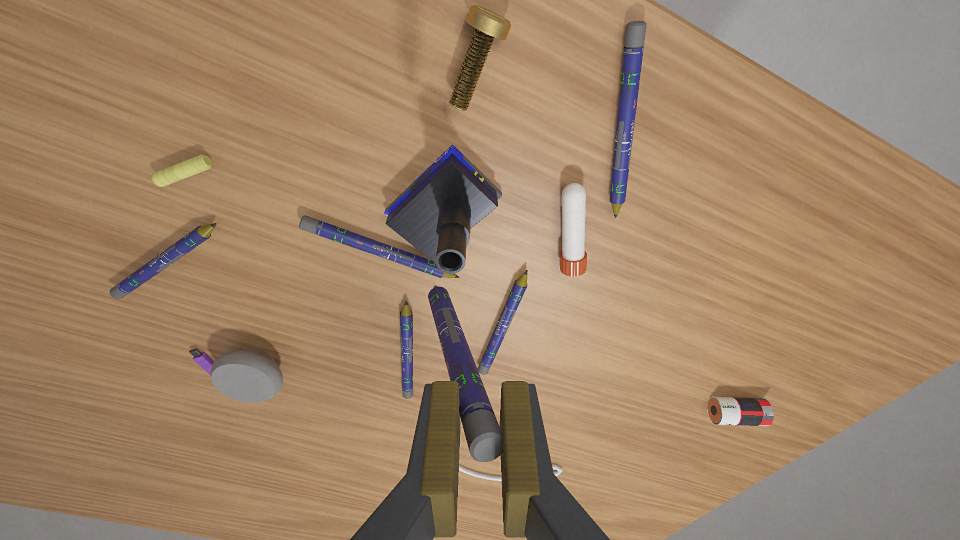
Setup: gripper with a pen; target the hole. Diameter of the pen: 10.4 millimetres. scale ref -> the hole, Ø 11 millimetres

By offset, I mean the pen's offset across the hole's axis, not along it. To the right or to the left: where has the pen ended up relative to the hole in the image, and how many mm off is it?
To the left, 6.8 mm
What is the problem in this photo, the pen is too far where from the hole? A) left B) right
A
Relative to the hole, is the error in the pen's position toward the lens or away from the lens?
Away from the lens
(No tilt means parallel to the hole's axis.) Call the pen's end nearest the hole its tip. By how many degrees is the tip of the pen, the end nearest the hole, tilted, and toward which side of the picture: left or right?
10° to the left
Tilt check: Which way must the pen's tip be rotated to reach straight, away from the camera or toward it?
The tip must be rotated 18° toward the camera.
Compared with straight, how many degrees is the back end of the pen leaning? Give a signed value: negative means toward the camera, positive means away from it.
-18°
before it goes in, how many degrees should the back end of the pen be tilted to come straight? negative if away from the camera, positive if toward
-18°
